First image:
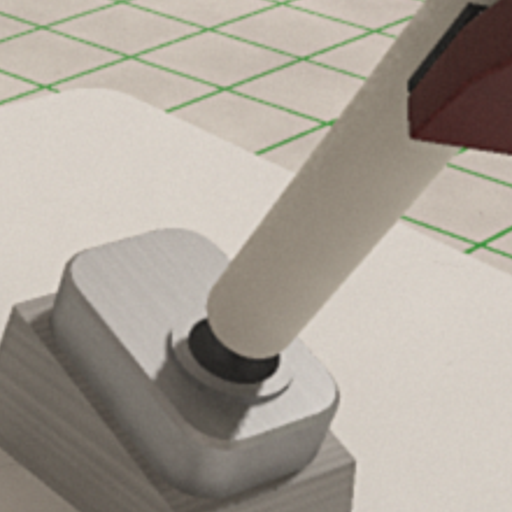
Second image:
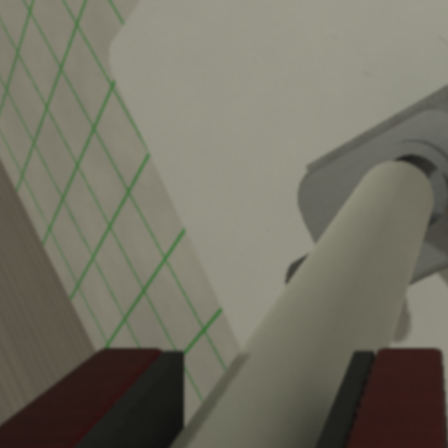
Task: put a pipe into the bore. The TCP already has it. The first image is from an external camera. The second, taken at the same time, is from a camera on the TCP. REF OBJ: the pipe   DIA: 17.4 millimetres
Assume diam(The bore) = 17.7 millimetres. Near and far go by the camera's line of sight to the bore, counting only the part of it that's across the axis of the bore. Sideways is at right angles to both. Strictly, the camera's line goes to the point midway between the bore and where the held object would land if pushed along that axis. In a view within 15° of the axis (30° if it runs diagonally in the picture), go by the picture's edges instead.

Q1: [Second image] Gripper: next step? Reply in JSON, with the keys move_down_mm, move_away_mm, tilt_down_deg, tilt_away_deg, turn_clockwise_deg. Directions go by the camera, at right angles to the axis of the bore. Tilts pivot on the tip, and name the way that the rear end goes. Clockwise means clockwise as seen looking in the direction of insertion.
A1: {"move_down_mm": 0.7, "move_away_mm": 0.4, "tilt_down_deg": -10, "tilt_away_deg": 19, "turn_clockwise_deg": 0}
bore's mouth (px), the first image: [234, 349]
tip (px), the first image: [252, 313]
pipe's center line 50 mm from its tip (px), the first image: [353, 187]
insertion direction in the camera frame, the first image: [-0.20, 0.73, 0.65]
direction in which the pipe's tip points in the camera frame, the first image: [-0.23, 0.44, 0.87]
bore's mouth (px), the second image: [414, 191]
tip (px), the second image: [395, 199]
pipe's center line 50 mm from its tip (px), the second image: [353, 283]
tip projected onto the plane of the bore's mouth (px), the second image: [414, 188]
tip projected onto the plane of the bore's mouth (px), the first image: [238, 349]
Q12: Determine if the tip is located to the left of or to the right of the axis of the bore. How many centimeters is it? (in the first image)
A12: right, 0.08 cm
